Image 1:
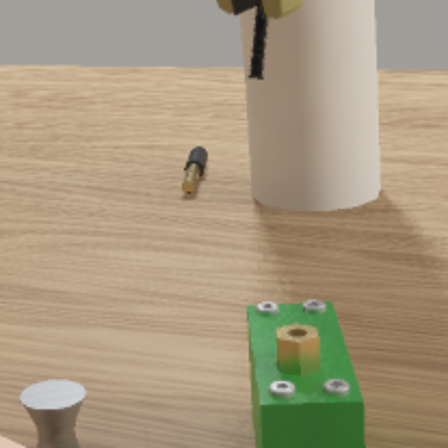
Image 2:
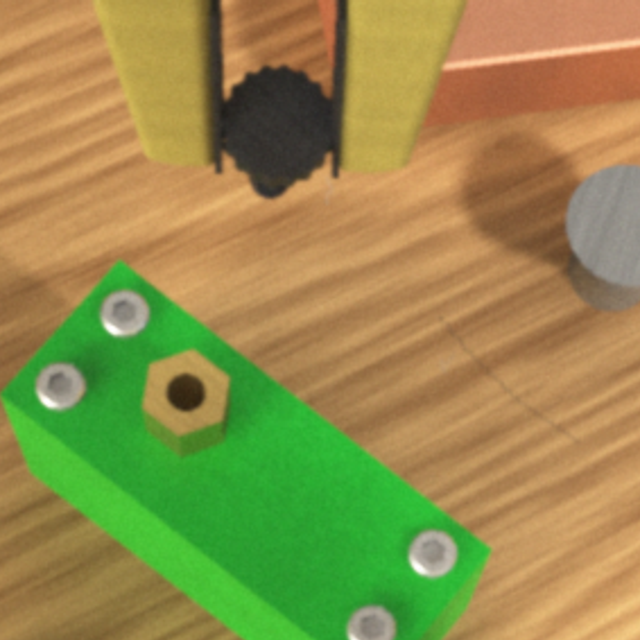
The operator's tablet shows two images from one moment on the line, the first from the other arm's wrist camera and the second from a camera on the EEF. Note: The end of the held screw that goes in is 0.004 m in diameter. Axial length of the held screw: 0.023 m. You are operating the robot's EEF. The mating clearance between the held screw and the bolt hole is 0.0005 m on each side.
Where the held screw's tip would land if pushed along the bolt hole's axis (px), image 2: [269, 391]
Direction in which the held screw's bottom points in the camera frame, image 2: [-0.14, -0.03, 0.99]
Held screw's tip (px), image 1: [255, 78]
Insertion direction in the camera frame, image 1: [0.09, 0.96, 0.25]
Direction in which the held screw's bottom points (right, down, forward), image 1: [-0.08, 0.99, 0.11]
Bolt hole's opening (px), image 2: [186, 392]
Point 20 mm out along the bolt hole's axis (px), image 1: [293, 256]
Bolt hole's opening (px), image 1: [297, 332]
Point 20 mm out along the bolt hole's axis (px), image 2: [179, 336]
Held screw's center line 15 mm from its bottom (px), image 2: [275, 143]
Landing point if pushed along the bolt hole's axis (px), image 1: [267, 321]
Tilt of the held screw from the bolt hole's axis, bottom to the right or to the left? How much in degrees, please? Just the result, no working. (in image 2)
1 degree left
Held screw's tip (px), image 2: [269, 178]
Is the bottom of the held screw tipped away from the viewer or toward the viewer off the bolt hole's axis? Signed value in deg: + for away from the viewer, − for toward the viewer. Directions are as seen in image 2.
13
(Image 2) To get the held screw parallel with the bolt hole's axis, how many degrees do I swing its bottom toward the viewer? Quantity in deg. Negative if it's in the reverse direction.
13
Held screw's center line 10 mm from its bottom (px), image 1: [259, 37]
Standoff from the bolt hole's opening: 62.8 mm
